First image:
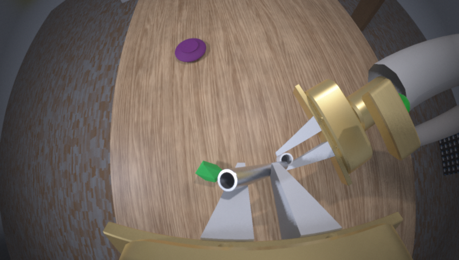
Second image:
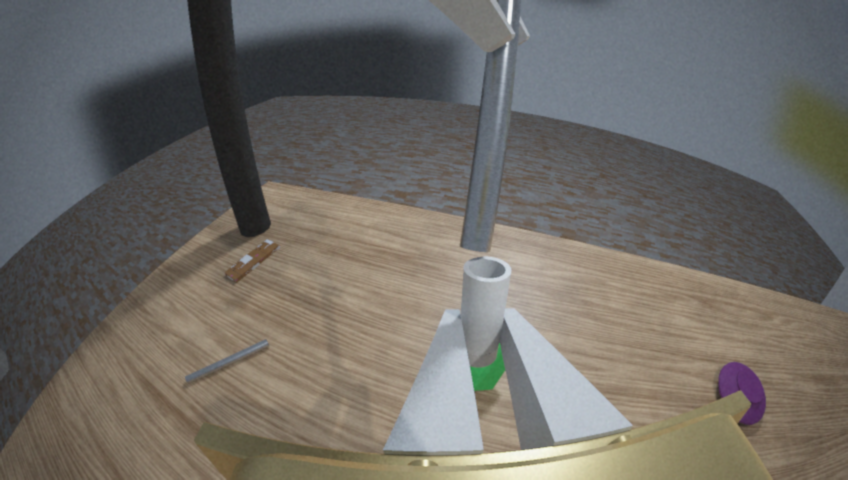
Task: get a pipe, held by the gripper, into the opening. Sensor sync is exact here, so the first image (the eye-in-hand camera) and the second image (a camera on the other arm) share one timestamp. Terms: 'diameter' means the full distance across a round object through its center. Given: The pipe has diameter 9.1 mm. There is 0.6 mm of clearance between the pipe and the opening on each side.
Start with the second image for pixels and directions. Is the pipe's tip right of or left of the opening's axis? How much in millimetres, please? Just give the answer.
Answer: Left, 4 mm
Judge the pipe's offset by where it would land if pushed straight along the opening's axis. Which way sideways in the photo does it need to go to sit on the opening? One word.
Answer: right
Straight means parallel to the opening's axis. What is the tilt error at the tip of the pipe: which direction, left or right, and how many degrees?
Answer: Left, 5°
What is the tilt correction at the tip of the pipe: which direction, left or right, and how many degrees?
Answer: Right, 5°
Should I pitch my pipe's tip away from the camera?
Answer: Yes.
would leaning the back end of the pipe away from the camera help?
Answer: no
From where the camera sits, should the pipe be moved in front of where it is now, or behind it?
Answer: in front
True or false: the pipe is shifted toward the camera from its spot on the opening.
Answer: False
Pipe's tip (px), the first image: (283, 165)
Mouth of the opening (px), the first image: (286, 159)
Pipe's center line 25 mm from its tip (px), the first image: (277, 167)
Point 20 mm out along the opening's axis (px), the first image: (290, 160)
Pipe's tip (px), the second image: (474, 248)
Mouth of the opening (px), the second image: (487, 268)
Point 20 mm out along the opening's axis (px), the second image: (493, 199)
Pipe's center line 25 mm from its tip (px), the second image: (488, 161)
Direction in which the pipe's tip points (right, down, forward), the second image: [-0.14, 0.98, 0.15]
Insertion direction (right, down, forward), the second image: [0.01, 0.90, 0.45]
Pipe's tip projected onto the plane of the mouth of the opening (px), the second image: (474, 258)
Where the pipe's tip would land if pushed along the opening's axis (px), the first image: (282, 165)
